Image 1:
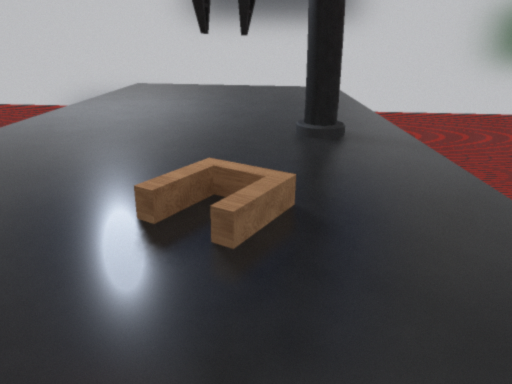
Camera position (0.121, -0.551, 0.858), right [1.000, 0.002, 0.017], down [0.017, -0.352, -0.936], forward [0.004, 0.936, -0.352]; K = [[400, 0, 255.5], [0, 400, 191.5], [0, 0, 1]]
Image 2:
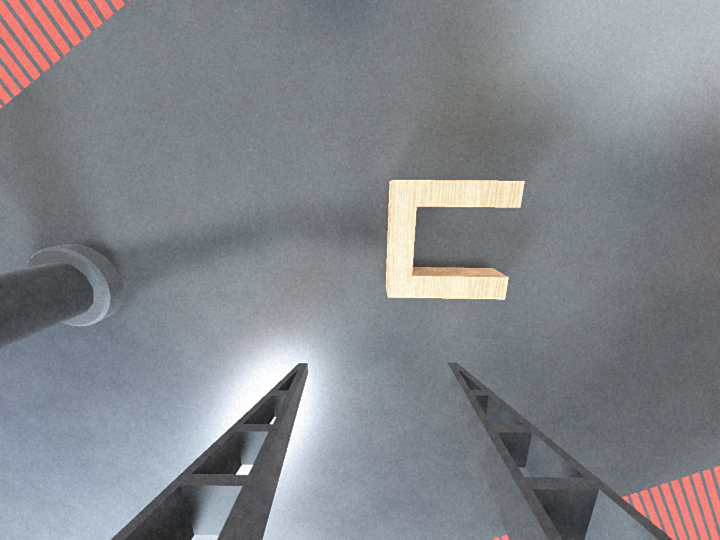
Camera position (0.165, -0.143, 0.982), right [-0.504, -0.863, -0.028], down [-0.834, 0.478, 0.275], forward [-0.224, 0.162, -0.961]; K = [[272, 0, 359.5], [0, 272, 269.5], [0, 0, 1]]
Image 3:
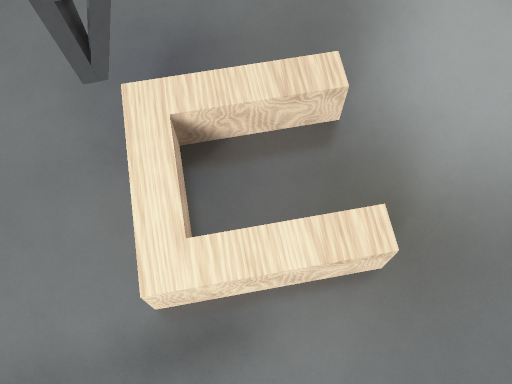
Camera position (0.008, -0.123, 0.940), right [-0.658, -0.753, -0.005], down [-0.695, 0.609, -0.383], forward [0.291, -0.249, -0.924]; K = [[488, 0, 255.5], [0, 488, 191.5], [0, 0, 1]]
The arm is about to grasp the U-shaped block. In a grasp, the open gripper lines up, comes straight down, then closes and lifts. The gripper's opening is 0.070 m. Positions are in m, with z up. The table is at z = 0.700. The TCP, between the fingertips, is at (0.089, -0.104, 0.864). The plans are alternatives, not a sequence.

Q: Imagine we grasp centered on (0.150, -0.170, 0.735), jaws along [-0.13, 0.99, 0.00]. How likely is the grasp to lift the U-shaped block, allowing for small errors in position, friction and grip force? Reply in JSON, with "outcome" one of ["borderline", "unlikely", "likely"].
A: {"outcome": "unlikely"}

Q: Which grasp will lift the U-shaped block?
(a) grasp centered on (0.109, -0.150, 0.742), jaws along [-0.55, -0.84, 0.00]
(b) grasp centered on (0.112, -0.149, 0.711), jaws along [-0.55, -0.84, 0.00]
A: (b)

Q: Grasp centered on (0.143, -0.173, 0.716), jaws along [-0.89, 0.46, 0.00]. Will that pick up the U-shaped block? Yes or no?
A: No

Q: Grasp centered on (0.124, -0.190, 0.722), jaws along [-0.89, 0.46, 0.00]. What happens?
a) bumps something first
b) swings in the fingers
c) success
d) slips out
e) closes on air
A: c

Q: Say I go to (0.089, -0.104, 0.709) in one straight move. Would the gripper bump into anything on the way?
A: Yes

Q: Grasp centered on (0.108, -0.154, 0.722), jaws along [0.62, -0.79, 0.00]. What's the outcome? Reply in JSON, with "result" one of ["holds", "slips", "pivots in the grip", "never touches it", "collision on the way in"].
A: {"result": "collision on the way in"}
